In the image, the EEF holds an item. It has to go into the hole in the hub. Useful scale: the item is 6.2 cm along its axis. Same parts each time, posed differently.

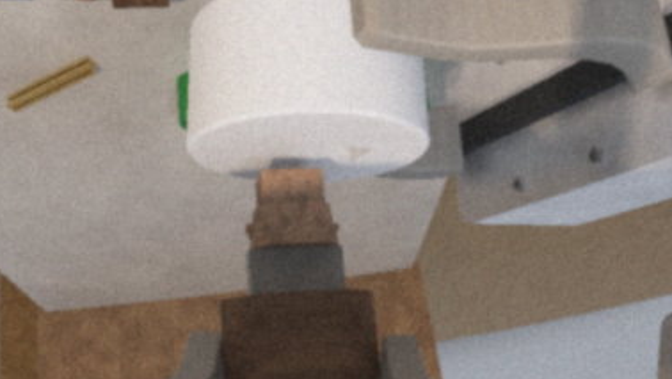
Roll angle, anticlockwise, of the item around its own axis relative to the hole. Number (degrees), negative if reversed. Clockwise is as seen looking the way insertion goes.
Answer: 13.2

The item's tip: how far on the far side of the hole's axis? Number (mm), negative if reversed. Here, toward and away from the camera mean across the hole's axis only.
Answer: 2

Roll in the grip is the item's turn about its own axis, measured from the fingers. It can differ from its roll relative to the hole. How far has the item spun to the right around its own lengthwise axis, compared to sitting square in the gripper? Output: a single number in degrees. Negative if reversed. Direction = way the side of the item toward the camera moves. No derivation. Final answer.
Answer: 11.4

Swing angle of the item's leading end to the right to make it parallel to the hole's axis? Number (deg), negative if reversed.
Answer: 3.2
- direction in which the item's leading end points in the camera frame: [-0.08, -0.95, 0.30]
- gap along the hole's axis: 5 mm

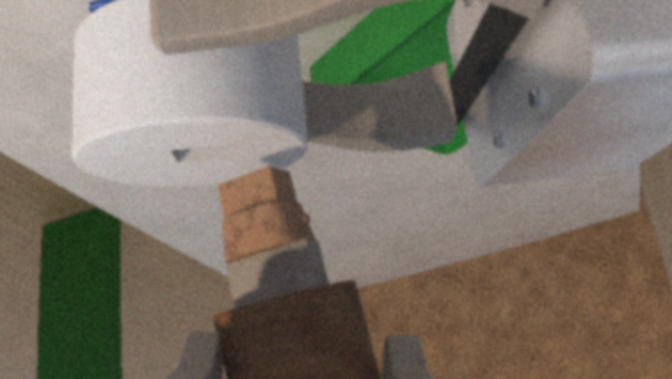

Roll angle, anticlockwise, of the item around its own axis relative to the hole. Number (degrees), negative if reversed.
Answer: 27.1

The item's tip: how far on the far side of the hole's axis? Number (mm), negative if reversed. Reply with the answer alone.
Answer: -1

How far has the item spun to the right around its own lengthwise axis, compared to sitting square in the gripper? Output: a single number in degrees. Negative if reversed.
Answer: -27.1

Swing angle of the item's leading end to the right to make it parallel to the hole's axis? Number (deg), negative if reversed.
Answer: 9.0
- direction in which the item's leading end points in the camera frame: [-0.24, -0.94, 0.25]
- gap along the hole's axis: 7 mm

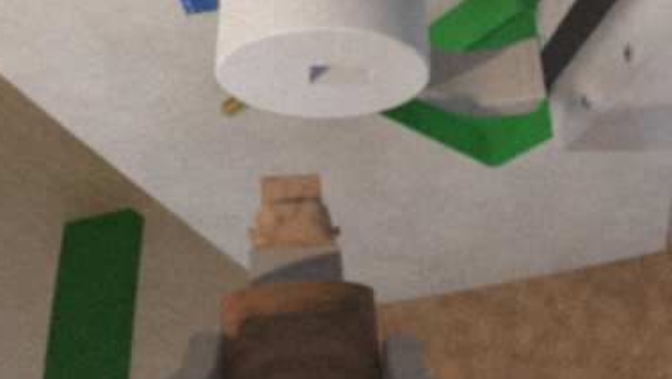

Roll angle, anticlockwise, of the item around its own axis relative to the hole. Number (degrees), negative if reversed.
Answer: 0.0

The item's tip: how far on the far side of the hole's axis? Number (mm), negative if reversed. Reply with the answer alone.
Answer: -1

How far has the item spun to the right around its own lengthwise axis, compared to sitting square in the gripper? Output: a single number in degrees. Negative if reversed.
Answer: -0.4

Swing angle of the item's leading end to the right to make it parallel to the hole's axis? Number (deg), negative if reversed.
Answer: 4.7
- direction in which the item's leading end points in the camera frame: [-0.06, -0.88, 0.47]
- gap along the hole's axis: 30 mm

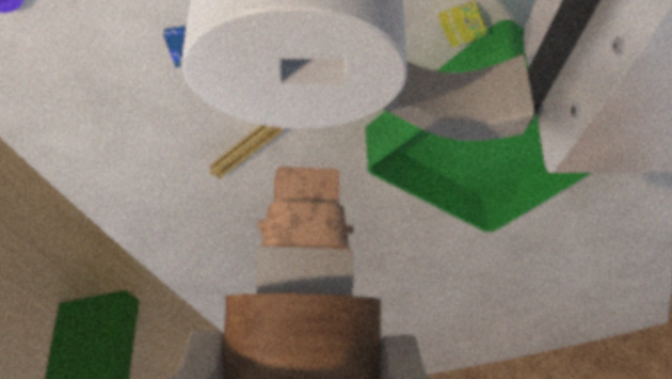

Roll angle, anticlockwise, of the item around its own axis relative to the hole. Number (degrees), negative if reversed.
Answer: -5.6

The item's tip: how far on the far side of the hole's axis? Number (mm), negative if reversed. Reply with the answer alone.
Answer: 2

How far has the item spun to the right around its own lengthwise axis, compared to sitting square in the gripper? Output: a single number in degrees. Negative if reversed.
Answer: 5.6

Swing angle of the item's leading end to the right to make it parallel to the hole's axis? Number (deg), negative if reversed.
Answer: 0.7
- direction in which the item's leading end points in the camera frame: [0.02, -0.97, 0.26]
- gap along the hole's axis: 27 mm

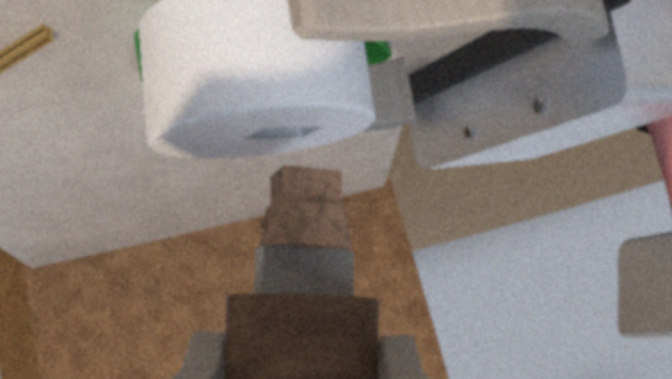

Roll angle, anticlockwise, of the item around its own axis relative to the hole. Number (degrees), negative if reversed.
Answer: 7.0

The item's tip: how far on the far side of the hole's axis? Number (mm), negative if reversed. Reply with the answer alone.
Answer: -9

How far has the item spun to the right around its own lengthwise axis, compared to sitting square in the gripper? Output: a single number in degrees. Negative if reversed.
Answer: 18.5

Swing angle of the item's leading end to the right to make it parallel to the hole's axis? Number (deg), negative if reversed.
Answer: -8.1
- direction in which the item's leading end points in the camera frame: [0.02, -0.97, 0.26]
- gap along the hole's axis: 12 mm

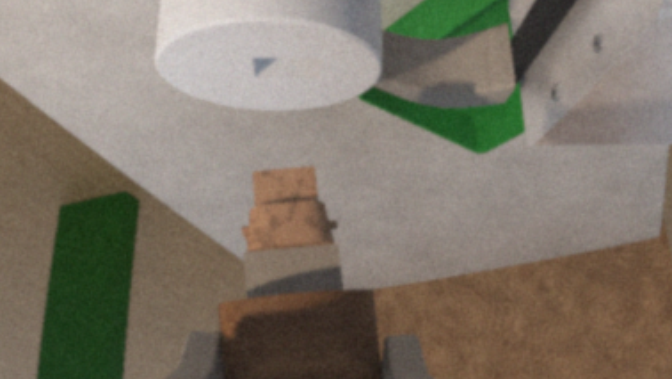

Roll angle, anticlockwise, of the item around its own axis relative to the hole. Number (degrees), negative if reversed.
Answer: 0.0

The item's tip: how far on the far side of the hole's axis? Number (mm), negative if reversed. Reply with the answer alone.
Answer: 0

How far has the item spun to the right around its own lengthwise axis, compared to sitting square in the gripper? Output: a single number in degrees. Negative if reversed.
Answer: 0.0

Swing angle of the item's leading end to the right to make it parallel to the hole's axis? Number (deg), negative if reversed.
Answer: 6.5
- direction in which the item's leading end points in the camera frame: [-0.09, -0.96, 0.27]
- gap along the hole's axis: 27 mm

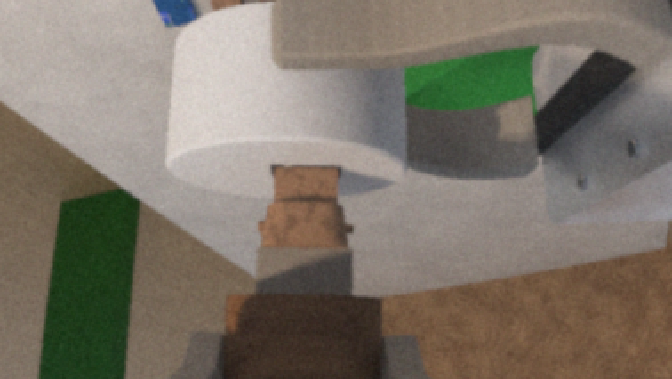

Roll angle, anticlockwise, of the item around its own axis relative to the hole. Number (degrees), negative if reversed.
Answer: 0.0

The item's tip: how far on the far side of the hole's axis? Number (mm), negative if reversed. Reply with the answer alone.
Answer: 0

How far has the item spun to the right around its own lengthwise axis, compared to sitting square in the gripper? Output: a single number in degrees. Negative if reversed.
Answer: 0.0

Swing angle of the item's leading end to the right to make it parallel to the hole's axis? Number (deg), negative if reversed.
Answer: 0.0
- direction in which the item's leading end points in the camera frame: [0.02, -0.97, 0.26]
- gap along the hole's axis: 0 mm
